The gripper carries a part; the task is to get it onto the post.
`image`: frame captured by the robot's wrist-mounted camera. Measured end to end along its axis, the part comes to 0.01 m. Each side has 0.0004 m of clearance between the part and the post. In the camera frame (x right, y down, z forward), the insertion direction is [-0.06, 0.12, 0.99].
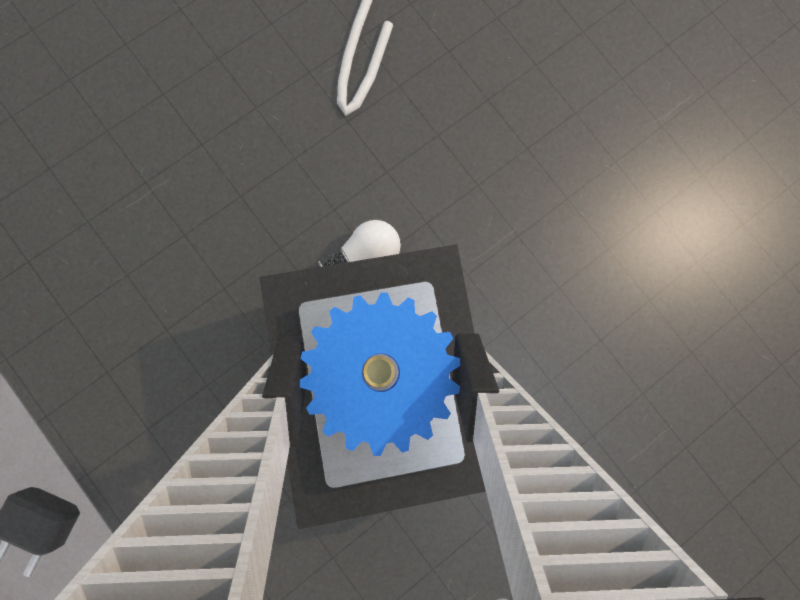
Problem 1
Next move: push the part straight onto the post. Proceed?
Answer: Yes. It's lined up and straight, so slide it straight on.

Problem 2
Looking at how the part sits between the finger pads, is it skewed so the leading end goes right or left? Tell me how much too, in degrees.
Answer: 0°

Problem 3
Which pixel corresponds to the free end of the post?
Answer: [379, 371]

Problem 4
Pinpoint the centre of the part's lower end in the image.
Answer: [380, 372]

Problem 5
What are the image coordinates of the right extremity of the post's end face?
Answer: [391, 371]

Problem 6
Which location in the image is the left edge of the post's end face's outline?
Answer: [366, 371]

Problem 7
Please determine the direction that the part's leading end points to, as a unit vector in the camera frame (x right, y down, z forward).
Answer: [-0.05, 0.12, 0.99]

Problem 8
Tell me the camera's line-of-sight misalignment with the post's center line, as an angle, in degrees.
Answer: 1°

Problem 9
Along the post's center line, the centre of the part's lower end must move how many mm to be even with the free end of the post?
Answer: Can't tell exactly when looking along the axis: about 7 to 27 mm. A look from the side would help.

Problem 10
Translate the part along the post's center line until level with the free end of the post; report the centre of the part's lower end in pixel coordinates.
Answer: [379, 371]
